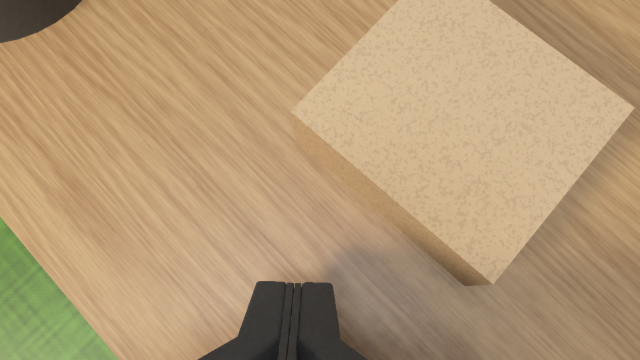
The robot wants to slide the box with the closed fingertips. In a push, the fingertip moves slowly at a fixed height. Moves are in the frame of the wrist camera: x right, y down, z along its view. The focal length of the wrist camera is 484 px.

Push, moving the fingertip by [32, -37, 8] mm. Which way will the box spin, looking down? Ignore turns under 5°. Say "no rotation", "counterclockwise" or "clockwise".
no rotation
